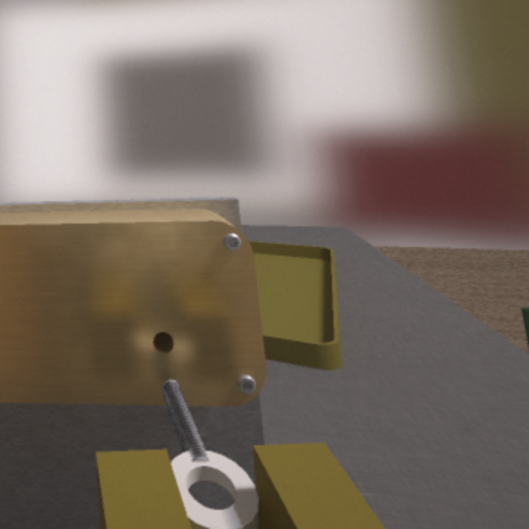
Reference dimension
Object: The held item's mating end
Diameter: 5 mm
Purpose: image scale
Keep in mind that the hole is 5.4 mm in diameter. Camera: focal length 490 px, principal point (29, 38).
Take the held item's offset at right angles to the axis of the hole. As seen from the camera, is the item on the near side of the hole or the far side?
far

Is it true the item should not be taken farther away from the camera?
Yes

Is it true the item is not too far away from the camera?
No

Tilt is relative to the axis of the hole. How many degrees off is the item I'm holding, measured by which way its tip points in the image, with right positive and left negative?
-2°

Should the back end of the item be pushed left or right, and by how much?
Left, 2°

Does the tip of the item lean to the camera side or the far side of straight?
It leans to the camera side, by 11°.
